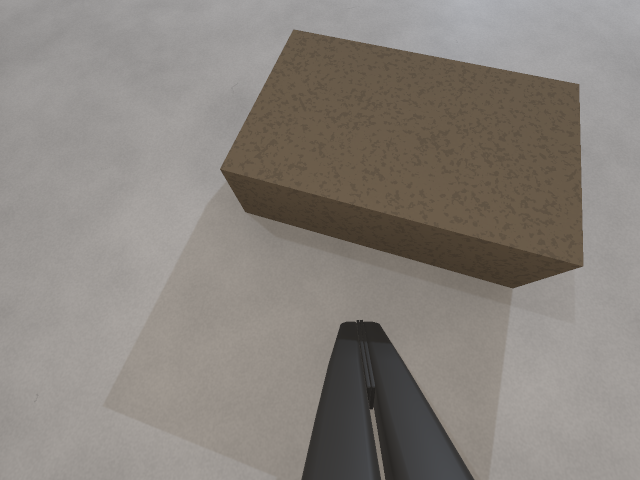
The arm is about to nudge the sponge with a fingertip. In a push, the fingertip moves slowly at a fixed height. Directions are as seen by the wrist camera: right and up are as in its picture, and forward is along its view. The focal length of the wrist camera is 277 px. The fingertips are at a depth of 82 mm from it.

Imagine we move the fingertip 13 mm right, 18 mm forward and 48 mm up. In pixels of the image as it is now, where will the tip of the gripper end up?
(387, 180)

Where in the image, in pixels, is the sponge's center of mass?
(398, 153)

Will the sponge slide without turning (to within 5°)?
Yes

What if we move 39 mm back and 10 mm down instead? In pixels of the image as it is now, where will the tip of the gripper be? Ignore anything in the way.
(394, 475)

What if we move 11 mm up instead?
(359, 293)
